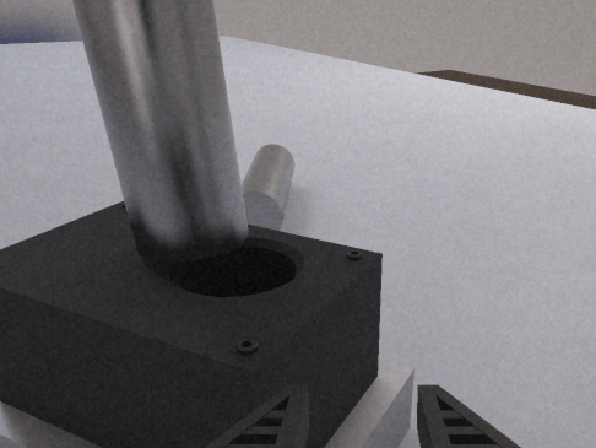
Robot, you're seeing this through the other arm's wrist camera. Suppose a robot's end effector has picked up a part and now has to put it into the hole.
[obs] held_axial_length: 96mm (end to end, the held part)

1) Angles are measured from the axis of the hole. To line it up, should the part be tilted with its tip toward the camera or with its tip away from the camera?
Tilt it 2° with its tip away from the camera.

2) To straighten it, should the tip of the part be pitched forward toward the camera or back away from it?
The tip should be pitched back away from the camera.

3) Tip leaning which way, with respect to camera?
Toward the camera.

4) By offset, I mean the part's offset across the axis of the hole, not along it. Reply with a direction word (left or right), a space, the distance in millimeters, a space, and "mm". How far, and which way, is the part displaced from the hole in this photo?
left 10 mm

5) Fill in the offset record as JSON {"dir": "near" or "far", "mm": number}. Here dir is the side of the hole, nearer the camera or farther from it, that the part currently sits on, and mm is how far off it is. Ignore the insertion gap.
{"dir": "far", "mm": 11}

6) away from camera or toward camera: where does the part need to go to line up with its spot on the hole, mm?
toward camera, 11 mm

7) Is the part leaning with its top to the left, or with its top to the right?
Top to the left

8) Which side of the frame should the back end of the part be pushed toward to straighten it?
Right

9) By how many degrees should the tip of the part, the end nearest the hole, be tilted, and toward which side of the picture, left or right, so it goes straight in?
3° to the left
